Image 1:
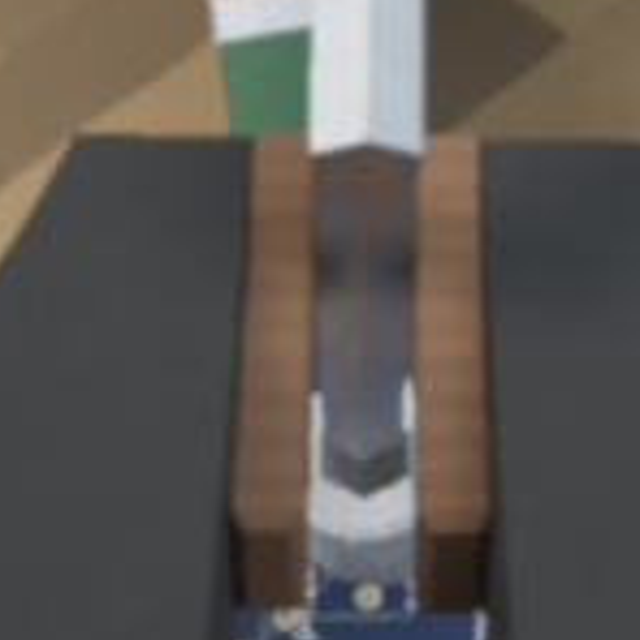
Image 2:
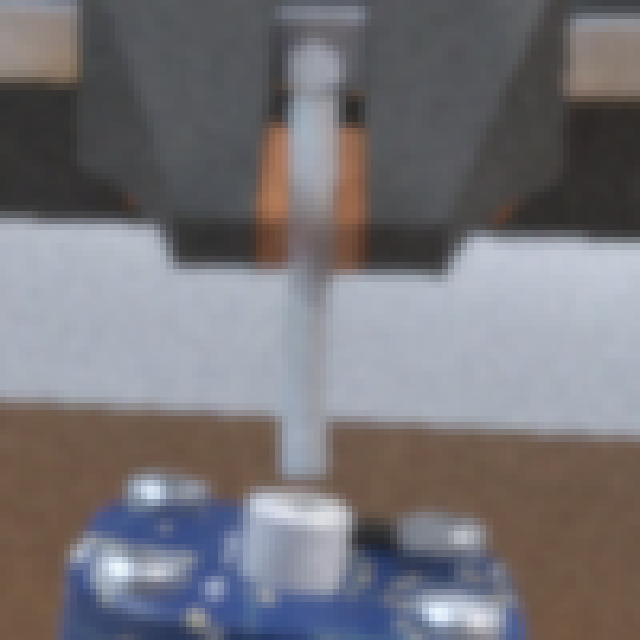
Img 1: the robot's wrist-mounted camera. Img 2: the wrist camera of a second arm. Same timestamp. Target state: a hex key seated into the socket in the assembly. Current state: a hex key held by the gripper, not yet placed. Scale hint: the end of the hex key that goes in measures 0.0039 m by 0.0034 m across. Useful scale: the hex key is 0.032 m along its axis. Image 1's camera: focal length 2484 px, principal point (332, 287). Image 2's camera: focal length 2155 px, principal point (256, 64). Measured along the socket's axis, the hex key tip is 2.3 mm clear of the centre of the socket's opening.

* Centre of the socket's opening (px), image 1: (365, 453)
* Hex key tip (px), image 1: (362, 419)
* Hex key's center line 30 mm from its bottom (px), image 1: (366, 112)
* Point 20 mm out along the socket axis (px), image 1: (312, 222)
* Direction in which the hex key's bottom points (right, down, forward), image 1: [0.01, 0.37, 0.93]
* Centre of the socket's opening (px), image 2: (299, 504)
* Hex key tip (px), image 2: (302, 475)
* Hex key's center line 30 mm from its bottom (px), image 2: (315, 81)
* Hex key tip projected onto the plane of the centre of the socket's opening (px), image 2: (298, 505)
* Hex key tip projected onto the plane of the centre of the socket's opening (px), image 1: (367, 442)

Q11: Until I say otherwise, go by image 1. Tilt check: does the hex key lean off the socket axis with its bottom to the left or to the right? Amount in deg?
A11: Left, 4.2 degrees

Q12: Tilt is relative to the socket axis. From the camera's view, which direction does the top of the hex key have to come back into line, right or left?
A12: Left

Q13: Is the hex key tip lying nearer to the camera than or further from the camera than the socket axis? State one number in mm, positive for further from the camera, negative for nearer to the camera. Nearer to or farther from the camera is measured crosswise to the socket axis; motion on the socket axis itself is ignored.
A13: +0.5

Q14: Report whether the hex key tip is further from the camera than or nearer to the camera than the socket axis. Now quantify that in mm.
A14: Further, 0.5 mm

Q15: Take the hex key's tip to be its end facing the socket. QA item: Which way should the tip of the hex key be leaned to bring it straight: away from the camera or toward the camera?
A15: The tip should be leaned 7.9° toward the camera.

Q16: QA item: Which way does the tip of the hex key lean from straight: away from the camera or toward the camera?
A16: The tip leans 7.9° away from the camera.

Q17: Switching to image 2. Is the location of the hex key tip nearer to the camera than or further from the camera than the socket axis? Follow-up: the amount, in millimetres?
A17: Nearer, 0.5 mm
